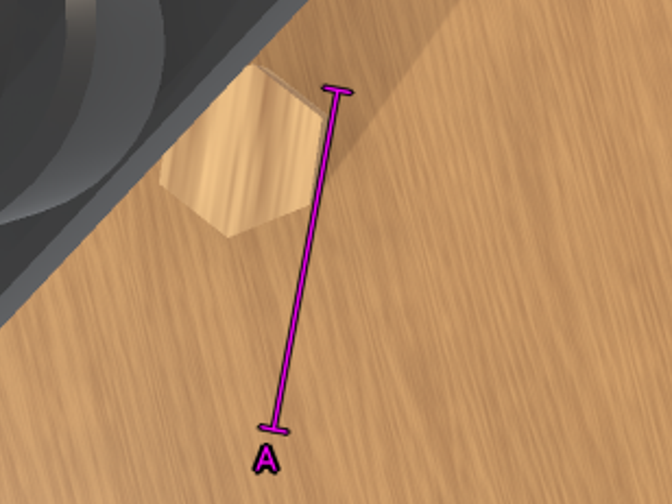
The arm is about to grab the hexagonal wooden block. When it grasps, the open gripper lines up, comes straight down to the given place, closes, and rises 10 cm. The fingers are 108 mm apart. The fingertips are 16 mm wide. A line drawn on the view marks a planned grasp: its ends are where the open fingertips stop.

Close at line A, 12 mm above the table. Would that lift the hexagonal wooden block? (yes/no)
no
